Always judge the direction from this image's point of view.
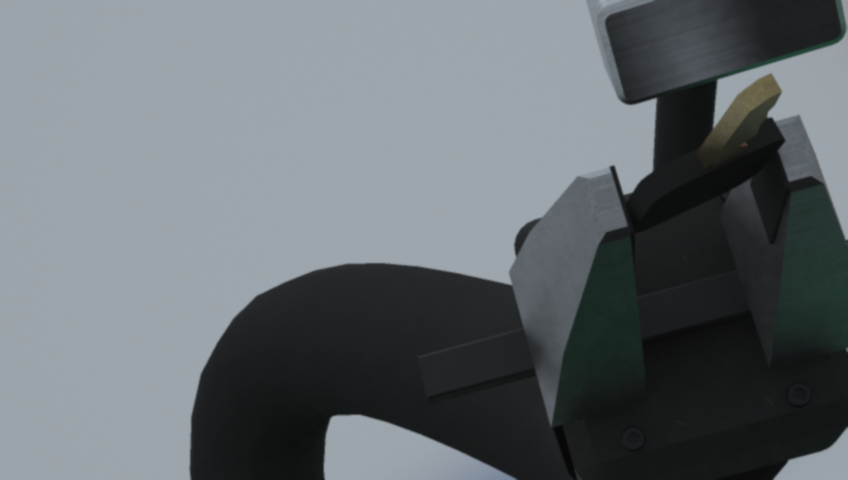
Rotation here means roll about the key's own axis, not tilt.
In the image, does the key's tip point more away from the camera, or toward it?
Toward
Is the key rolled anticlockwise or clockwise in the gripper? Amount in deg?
12° anticlockwise
